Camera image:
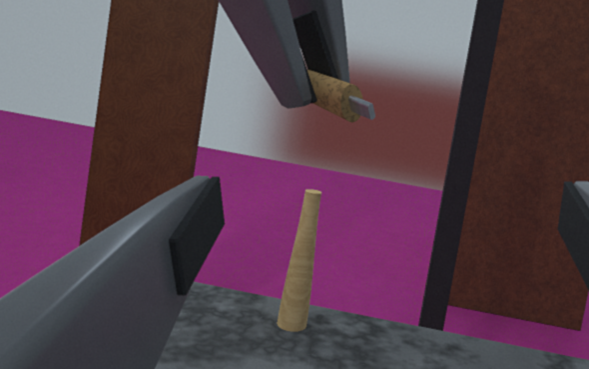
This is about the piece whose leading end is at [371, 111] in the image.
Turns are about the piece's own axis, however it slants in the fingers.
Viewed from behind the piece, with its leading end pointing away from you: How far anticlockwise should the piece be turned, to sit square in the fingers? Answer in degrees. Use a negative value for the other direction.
11

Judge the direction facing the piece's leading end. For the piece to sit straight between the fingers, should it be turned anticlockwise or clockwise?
clockwise

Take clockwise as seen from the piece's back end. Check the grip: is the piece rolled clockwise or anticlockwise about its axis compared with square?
clockwise
